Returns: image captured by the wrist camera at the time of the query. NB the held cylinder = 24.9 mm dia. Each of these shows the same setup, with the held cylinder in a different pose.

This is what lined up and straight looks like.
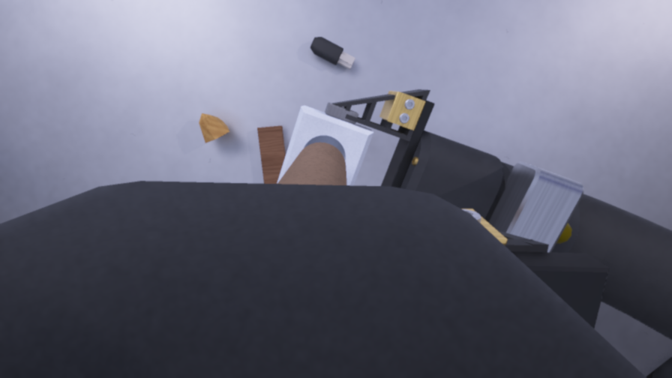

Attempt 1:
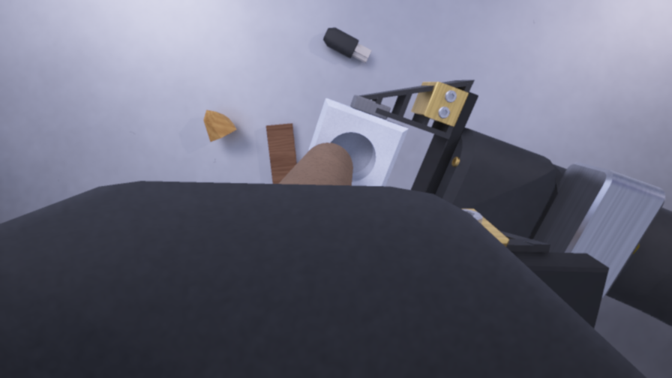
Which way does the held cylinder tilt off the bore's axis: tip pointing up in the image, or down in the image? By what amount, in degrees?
0 deg

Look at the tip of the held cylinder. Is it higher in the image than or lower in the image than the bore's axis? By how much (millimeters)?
lower, 4.5 mm
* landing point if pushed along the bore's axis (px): (328, 166)

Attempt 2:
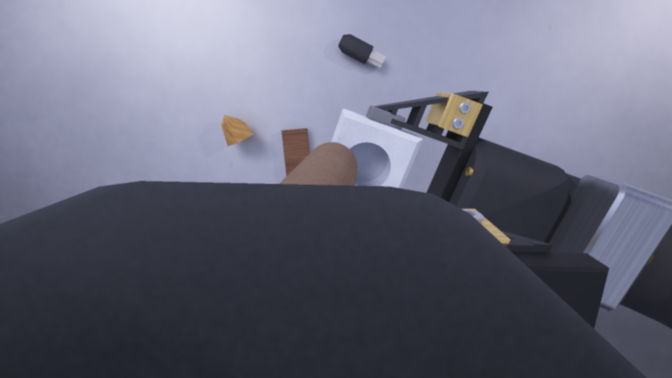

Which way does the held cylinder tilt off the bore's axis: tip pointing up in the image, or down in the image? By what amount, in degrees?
0 deg

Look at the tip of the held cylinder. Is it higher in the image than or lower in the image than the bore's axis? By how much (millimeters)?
higher, 1.3 mm
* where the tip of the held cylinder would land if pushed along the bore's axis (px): (333, 163)
